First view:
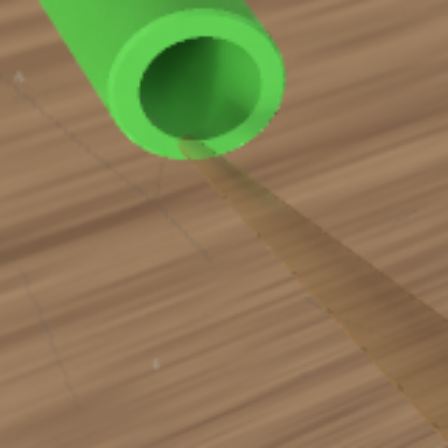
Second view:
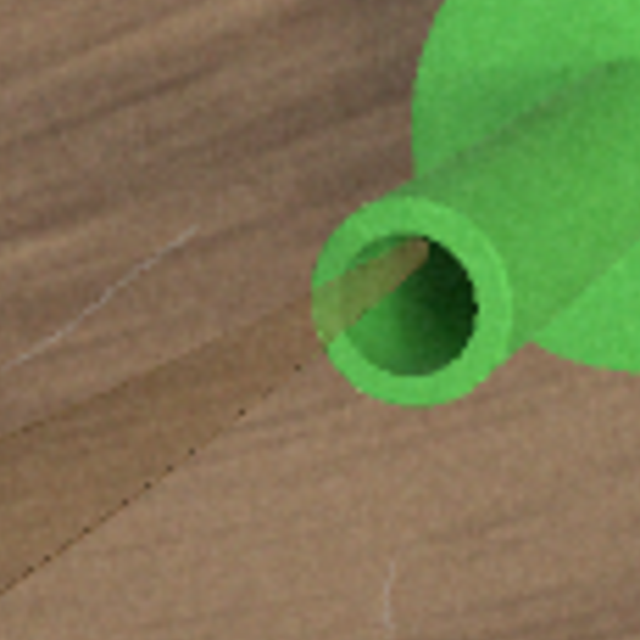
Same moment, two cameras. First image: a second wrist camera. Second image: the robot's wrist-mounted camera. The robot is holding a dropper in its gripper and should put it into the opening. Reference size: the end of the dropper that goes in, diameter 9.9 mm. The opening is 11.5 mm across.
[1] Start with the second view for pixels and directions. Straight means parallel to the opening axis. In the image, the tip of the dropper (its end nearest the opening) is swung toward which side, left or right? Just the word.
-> right
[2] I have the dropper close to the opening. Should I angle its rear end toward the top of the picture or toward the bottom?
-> Top
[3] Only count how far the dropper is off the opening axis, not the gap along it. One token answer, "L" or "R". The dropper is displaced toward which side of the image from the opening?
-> R
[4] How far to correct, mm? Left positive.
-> 1.3 mm
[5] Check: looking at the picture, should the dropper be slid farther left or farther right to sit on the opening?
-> Farther left
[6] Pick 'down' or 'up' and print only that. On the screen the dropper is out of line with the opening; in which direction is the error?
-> up
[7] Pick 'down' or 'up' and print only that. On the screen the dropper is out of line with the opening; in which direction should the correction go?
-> down
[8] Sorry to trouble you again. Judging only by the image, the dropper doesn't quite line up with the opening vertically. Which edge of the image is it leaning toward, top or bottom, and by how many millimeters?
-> Top, 5.0 mm
